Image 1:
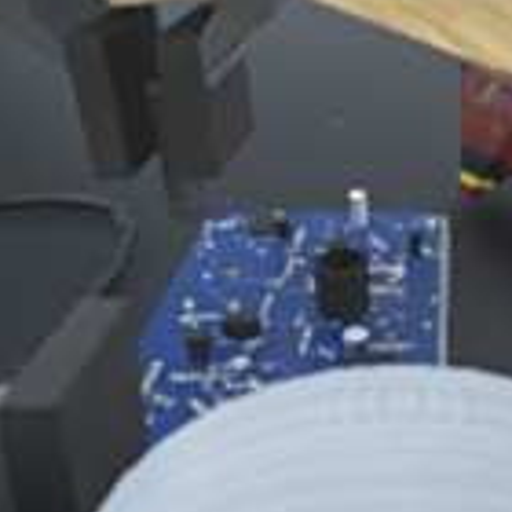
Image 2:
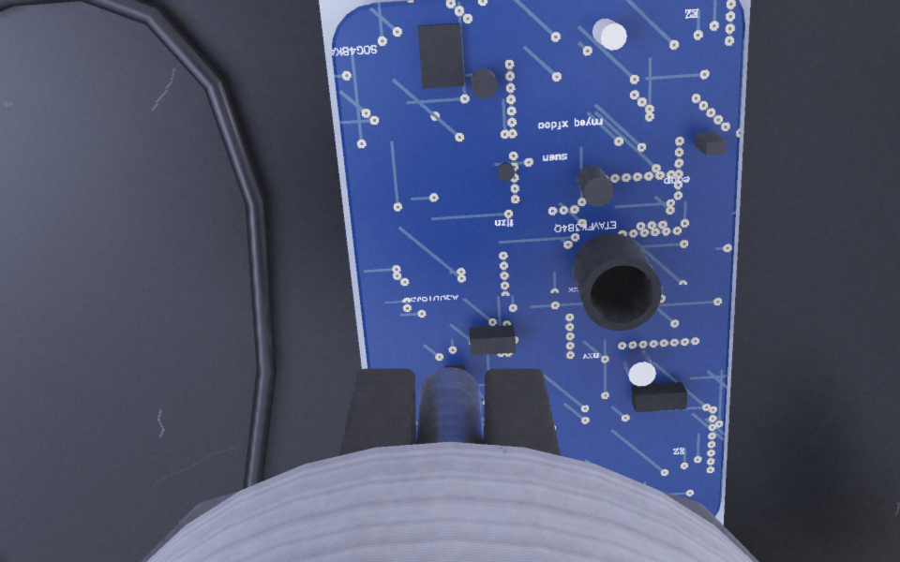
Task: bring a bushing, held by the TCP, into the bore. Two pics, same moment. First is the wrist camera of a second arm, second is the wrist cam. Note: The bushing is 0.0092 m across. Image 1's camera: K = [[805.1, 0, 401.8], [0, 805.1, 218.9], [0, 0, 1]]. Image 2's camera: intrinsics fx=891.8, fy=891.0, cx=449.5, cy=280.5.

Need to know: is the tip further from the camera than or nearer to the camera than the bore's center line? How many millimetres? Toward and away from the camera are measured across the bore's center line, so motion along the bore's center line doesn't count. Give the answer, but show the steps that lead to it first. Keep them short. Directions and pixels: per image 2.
Image 2: tip at (450, 394), bore at (621, 294)
Image 1: tip at (193, 212), bore at (340, 260)
Let g be the gap along the axis, d the offset away from image 2's camera, and s the offset to the right in image 2
s ≈ -29.5 mm
In image 2 it looks 3.0 mm out along the axis: 0.42 g + 0.88 d + 0.22 s = 3.0
In image 1 it looks 13.0 mm out along the axis: 0.86 g - 0.51 d = 13.0
Solving: g = 16.8 mm, d = 2.8 mm
Answer: further, 2.8 mm

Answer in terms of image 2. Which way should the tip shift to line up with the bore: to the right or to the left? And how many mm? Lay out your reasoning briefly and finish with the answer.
Tip at (450, 394), bore at (621, 294)
Gap along the axis ≈ 16.6 mm
Pushed straight in, it lands at (450, 346)
Its miss has a component of 179.0 px to the left
Scale that way ≈ 6.06 px/mm
Offset = 179.0 / 6.06 = 29.5 mm
Answer: right, 29.5 mm

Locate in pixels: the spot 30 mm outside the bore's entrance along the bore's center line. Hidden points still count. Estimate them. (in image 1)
(328, 135)

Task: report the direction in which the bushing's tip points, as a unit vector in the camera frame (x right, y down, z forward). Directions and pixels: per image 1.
[0.04, 0.88, 0.47]

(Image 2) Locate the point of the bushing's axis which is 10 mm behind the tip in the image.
(450, 429)

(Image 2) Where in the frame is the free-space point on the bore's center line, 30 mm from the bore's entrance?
(662, 380)

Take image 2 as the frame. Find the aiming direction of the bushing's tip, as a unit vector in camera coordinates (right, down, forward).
[0.00, -0.36, 0.93]

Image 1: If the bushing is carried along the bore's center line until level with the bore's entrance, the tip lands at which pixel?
(206, 279)
